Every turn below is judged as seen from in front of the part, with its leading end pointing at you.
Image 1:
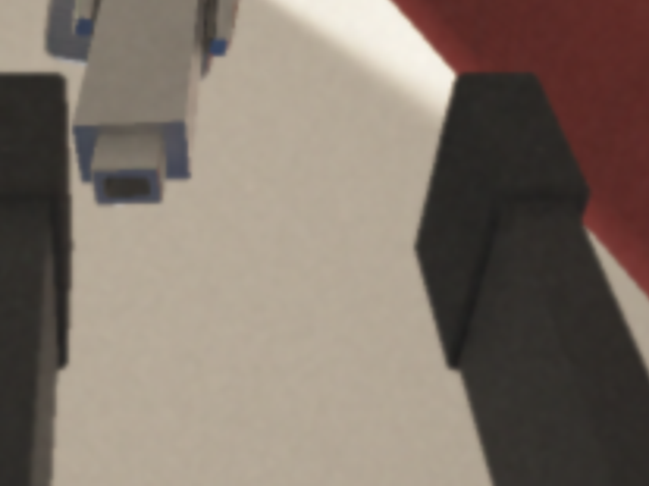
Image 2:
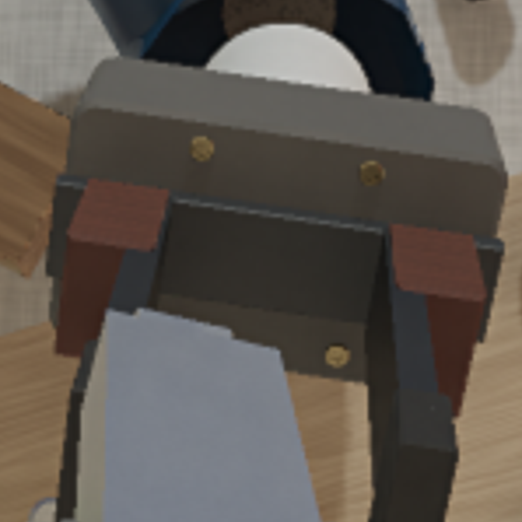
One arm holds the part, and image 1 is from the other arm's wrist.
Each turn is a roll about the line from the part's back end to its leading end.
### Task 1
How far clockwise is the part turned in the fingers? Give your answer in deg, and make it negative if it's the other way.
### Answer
-13
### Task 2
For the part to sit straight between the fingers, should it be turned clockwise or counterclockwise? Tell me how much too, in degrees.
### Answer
Clockwise, 13°
